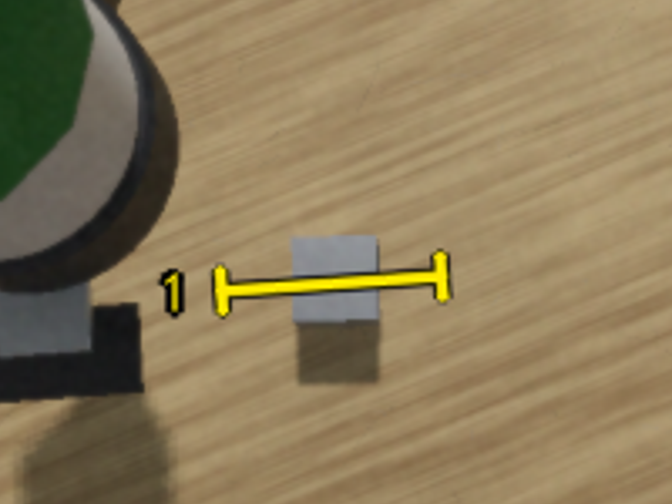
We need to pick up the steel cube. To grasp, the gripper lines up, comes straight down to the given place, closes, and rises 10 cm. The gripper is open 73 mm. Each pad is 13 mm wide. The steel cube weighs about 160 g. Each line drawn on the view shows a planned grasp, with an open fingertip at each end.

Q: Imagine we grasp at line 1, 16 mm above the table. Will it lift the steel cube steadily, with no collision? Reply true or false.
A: true
